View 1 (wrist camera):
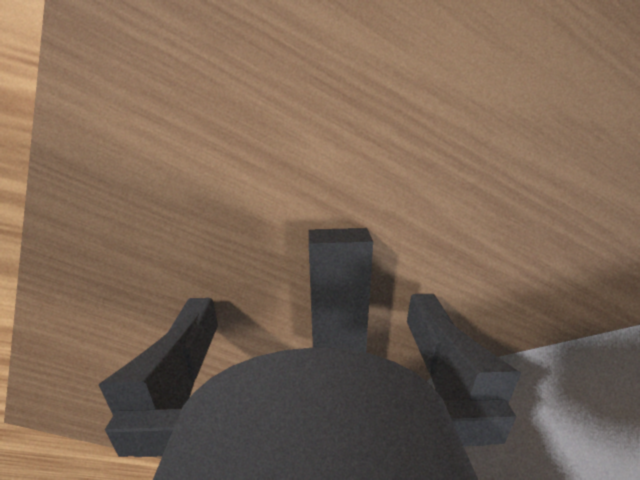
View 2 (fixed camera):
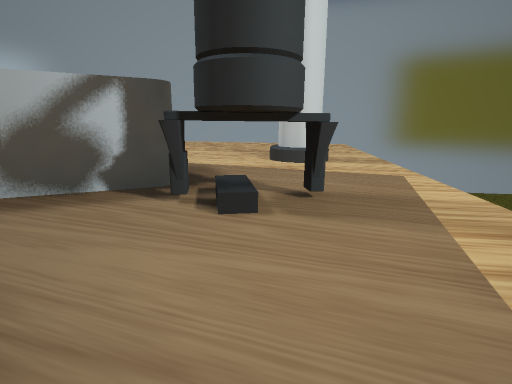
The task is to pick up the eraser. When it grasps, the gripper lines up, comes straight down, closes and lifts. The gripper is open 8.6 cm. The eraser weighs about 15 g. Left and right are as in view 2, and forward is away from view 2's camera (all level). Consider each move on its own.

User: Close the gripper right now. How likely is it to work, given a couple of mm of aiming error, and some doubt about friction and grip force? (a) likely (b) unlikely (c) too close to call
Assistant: a

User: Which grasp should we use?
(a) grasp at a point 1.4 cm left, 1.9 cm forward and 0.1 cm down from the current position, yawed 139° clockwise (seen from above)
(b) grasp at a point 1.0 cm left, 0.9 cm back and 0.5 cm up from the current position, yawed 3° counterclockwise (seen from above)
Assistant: (b)

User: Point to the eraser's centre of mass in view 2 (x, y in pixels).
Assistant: (233, 191)

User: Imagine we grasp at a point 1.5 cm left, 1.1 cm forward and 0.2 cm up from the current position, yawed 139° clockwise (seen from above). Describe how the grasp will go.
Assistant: It's held firmly, and lifts cleanly.

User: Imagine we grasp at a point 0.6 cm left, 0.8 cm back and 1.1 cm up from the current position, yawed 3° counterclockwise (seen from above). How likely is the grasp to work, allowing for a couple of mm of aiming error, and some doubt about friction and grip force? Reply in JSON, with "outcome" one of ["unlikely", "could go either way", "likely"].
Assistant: {"outcome": "unlikely"}

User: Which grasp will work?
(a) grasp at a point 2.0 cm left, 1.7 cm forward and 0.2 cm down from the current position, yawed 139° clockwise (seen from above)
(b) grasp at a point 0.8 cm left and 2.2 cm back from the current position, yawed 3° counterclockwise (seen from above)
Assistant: (b)

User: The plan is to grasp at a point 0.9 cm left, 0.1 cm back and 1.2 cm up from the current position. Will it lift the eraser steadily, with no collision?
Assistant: No

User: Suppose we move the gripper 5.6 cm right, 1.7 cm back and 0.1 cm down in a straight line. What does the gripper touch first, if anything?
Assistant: The eraser
